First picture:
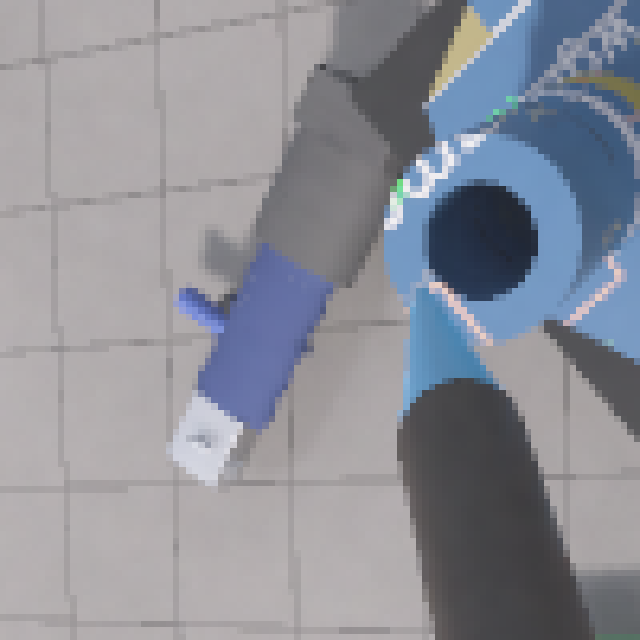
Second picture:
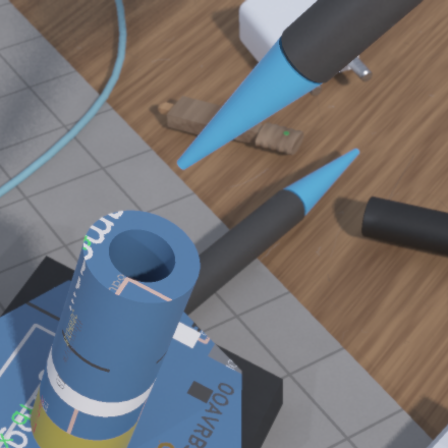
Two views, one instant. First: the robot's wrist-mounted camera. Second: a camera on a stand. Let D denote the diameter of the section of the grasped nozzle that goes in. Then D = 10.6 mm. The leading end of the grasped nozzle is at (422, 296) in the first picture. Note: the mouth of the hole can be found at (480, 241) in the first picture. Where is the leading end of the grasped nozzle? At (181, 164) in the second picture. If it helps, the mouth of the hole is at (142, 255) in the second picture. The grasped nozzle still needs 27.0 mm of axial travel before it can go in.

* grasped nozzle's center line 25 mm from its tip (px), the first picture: (448, 396)
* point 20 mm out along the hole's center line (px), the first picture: (432, 276)
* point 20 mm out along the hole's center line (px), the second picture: (166, 188)
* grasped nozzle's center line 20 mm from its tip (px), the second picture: (252, 102)
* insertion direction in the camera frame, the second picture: [-0.31, 0.63, 0.72]
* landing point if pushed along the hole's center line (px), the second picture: (147, 257)
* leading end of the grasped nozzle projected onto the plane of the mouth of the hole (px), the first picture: (488, 247)
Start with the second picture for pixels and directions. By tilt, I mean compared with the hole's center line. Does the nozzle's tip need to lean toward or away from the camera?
It needs to lean away from the camera.
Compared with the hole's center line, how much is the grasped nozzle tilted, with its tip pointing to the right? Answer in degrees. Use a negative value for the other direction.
-23
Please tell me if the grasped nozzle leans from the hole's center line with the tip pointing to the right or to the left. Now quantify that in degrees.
23 deg left
